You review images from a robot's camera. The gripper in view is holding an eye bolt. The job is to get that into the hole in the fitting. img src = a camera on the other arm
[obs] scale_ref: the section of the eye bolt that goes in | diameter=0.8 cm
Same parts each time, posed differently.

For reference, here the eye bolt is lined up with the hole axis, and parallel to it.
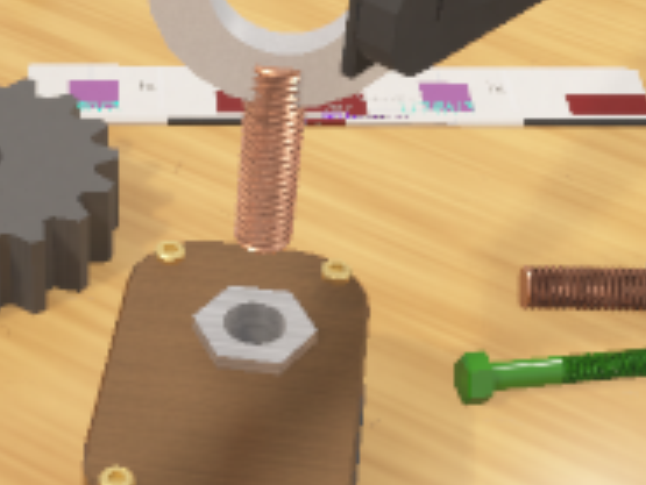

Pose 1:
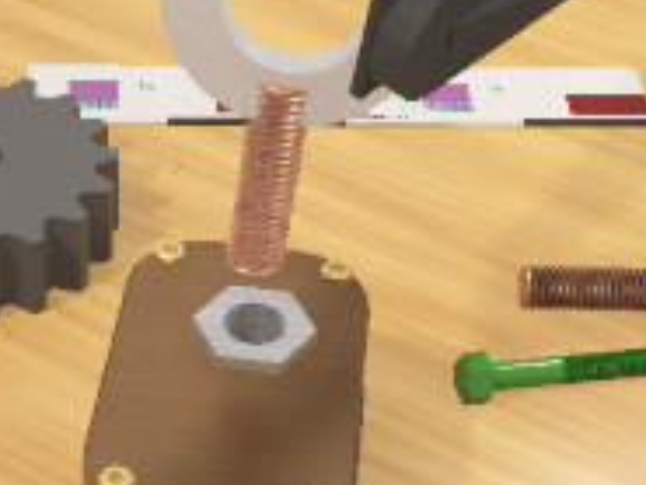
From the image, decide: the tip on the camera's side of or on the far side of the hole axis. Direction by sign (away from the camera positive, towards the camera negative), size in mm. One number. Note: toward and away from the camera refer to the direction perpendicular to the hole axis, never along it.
-1
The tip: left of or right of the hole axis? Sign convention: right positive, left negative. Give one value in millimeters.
-1
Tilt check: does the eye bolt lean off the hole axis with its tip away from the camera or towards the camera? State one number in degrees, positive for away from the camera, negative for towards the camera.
-5
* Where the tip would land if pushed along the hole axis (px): (248, 327)
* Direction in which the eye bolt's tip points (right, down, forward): [-0.11, 0.74, 0.66]

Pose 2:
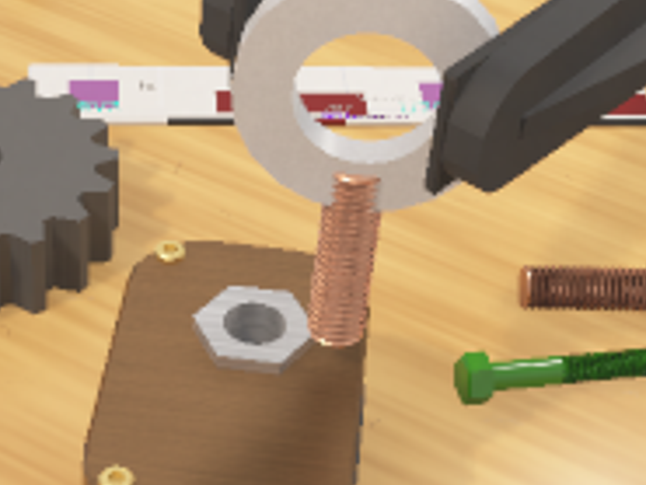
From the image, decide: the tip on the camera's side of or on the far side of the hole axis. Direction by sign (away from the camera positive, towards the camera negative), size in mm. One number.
-3
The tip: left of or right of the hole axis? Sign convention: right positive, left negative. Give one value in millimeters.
11
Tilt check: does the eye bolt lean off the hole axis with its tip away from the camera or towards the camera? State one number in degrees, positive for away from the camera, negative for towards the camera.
0
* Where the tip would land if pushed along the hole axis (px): (332, 347)
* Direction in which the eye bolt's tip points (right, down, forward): [-0.04, 0.69, 0.72]

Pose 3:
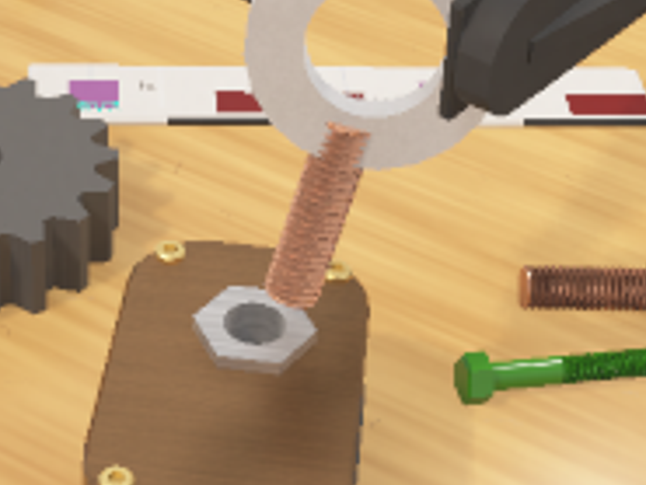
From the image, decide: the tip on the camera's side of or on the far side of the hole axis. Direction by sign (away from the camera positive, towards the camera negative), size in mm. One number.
2
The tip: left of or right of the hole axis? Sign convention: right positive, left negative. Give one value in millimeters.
5
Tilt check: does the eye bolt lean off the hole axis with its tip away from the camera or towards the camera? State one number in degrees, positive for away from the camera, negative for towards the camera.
-8
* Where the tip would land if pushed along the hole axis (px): (287, 315)
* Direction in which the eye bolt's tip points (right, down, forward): [-0.24, 0.76, 0.61]

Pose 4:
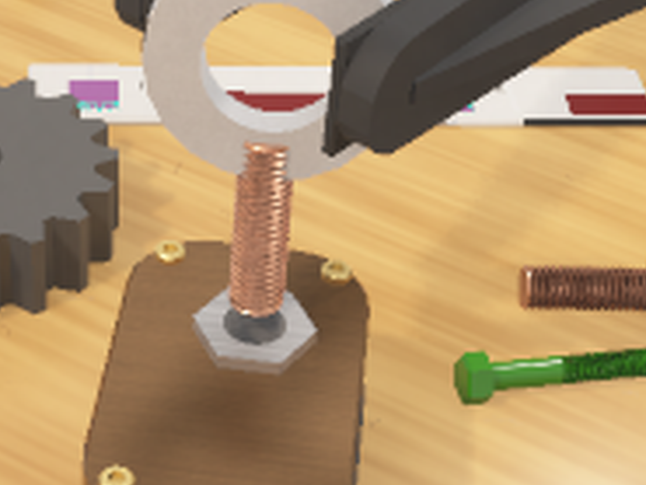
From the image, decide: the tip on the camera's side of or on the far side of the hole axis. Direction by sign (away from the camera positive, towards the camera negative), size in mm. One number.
5
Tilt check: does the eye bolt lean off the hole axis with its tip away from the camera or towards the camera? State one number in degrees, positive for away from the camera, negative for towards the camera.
-2
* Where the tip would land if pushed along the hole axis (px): (255, 302)
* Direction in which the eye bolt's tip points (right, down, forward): [-0.02, 0.72, 0.69]

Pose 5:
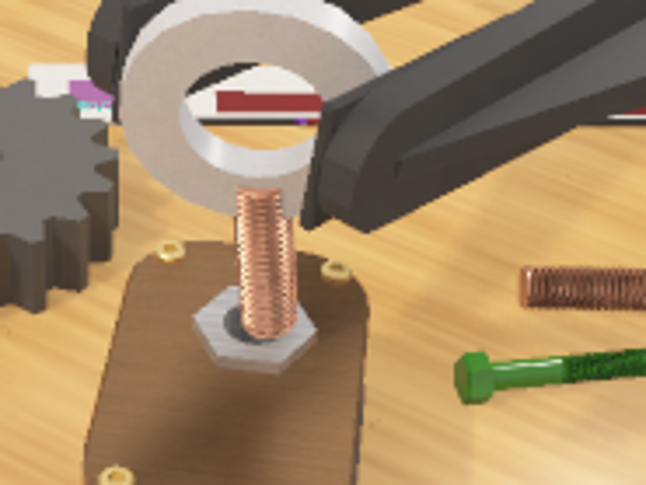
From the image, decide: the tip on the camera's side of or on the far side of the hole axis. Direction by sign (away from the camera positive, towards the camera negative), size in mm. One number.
-1
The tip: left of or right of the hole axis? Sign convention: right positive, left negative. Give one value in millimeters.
2
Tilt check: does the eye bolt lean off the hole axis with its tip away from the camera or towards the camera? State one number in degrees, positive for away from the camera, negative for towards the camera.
8
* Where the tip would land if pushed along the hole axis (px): (268, 328)
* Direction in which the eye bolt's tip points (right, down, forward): [0.08, 0.59, 0.80]

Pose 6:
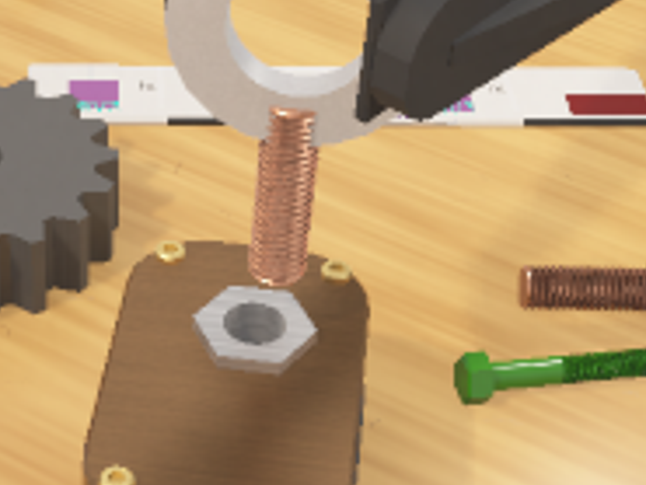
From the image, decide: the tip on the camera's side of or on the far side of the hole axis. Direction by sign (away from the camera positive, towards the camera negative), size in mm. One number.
2
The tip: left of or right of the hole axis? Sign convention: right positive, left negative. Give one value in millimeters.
2
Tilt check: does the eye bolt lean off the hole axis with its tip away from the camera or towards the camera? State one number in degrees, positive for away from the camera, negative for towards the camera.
0
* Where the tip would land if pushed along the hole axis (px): (271, 317)
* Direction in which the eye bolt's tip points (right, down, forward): [-0.04, 0.69, 0.72]

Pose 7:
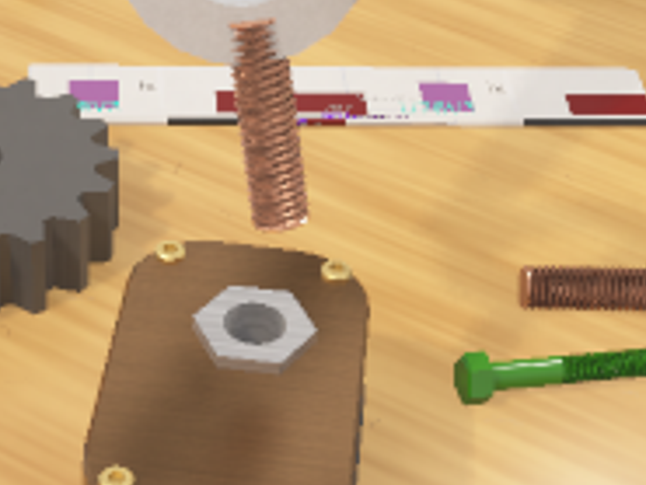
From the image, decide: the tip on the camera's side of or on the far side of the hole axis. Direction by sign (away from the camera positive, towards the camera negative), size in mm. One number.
1
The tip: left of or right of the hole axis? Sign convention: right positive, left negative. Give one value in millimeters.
2
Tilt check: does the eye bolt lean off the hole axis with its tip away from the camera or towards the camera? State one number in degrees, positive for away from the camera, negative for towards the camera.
-16
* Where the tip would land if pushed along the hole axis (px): (271, 320)
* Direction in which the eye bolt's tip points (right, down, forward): [0.15, 0.87, 0.47]
